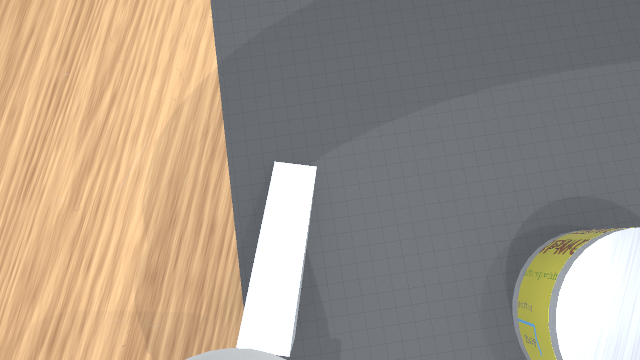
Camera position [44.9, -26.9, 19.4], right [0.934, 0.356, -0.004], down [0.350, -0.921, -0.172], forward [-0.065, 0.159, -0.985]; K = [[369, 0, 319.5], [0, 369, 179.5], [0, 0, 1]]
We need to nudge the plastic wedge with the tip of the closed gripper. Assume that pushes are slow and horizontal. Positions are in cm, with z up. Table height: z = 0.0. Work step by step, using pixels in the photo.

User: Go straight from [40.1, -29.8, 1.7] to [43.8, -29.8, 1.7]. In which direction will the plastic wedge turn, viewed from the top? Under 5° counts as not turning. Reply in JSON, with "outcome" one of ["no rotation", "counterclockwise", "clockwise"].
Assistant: Center of mass: [279, 272]
Path: [203, 265] to [276, 295]
Looking along the push, its line passes 0.9 cm right of the center of mass.
Pushing on the right turns it counterclockwise.
Answer: {"outcome": "counterclockwise"}
